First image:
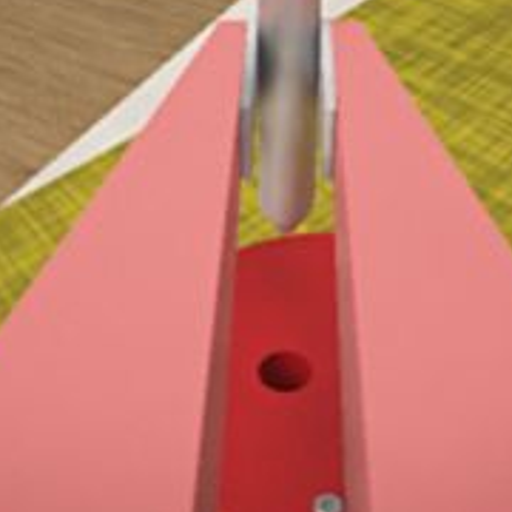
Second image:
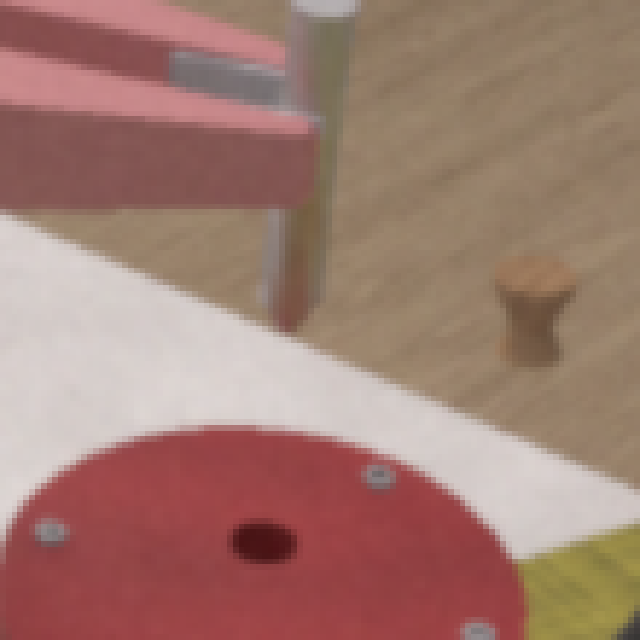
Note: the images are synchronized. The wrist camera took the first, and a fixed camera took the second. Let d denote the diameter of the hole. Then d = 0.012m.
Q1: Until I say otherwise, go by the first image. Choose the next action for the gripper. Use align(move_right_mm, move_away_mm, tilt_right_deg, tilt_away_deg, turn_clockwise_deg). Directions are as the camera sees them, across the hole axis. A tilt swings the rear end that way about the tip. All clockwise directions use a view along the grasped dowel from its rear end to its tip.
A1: align(0.5, 0.4, 0, 0, 0)
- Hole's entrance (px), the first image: [285, 371]
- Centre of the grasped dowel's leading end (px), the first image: [286, 226]
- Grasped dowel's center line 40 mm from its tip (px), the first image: [289, 42]
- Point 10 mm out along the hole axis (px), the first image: [285, 343]
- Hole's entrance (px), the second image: [263, 542]
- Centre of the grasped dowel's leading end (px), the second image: [286, 327]
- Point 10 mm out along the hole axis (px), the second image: [268, 496]
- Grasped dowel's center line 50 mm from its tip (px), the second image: [318, 62]
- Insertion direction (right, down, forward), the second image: [-0.09, 0.73, 0.68]
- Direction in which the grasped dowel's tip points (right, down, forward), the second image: [-0.09, 0.74, 0.67]
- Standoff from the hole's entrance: 44.8 mm
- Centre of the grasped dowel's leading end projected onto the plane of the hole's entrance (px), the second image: [261, 540]
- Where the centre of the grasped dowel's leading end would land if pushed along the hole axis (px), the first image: [282, 372]
